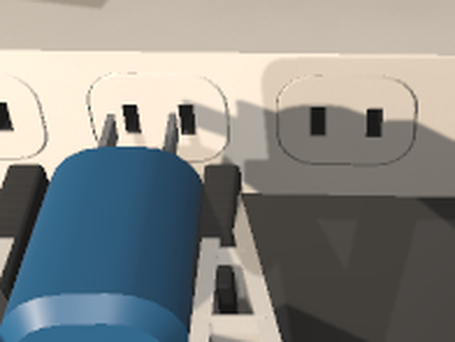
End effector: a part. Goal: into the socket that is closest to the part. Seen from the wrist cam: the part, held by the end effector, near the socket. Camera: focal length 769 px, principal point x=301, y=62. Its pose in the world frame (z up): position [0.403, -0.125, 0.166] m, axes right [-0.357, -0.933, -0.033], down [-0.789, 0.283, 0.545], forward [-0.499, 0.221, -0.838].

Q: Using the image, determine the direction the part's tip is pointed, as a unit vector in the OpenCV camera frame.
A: [-0.03, -0.56, 0.83]

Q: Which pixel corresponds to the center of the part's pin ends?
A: x=143, y=124

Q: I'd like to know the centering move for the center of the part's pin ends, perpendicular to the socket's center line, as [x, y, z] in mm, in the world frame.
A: [-7.5, 2.6, 0.0]

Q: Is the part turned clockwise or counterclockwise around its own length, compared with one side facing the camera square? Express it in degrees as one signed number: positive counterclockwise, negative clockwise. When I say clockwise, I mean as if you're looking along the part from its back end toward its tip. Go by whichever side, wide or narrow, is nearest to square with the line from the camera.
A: 16

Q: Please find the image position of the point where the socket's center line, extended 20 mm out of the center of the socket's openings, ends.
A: x=141, y=178

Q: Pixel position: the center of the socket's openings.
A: x=159, y=119

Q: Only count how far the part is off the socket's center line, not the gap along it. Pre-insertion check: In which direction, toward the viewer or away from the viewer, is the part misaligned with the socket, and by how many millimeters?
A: Toward the viewer, 7 mm

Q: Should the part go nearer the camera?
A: No

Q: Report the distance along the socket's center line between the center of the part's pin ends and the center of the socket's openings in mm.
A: 12 mm

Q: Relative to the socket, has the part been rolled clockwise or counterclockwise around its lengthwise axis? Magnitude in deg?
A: 0 degrees

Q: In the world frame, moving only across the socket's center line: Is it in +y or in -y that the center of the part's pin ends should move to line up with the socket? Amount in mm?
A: 3 mm +y

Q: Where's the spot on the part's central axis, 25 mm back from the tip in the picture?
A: x=124, y=211

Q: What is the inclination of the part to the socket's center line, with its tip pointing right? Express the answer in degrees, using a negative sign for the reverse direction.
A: -4

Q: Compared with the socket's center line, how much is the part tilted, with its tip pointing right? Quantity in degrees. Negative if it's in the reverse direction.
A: -4

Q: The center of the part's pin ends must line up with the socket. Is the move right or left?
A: Right

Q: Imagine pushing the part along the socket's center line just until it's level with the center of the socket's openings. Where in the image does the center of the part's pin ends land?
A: x=154, y=91

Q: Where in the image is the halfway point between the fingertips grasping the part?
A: x=131, y=192
